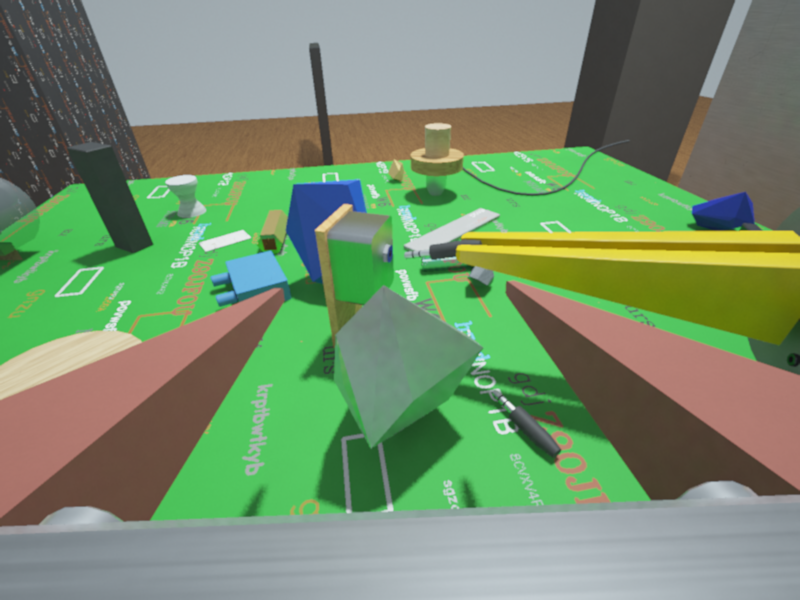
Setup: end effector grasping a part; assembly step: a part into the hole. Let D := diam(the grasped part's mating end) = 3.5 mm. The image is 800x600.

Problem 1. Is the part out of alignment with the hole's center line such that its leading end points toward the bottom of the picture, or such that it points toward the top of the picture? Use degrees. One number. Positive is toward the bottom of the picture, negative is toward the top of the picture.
14
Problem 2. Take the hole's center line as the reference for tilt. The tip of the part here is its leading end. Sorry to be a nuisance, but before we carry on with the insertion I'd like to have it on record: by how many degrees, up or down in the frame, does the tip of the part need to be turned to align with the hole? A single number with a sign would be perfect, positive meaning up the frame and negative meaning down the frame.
+14°
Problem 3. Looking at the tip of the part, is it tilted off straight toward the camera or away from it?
Away
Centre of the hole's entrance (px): (390, 253)
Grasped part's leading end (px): (405, 255)
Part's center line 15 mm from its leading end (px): (433, 252)
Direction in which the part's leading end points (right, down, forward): [-0.90, 0.07, 0.44]
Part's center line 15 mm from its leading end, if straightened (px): (435, 259)
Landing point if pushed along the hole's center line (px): (390, 253)
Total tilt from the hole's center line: 17 deg
